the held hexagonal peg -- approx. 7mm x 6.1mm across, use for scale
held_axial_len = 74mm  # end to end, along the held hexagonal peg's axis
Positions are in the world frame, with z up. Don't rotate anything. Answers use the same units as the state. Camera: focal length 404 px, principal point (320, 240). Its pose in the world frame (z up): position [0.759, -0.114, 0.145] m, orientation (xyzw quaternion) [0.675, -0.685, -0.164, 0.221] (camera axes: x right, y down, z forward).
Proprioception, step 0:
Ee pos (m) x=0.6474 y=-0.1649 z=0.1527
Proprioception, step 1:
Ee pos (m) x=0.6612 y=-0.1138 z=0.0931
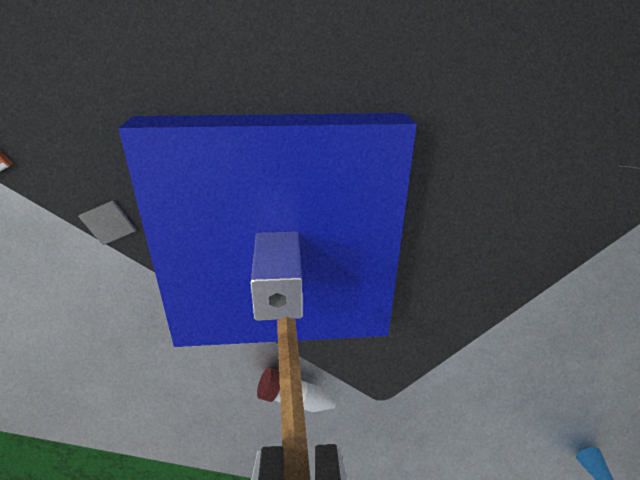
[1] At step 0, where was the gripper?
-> x=0.6474 y=-0.1649 z=0.1527
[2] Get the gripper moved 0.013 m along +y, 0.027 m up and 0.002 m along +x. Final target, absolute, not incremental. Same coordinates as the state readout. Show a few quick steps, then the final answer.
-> Now at x=0.6612 y=-0.1138 z=0.0931
Move by x=0.0020 y=0.0130 z=0.0270
x: 0.6612 + 0.0020 = 0.6632
y: -0.1138 + 0.0130 = -0.1008
z: 0.0931 + 0.0270 = 0.1201
=> x=0.6632 y=-0.1008 z=0.1201
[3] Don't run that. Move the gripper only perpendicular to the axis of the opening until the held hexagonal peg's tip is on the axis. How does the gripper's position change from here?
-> x=-0.0033 y=0.0033 z=0.0000
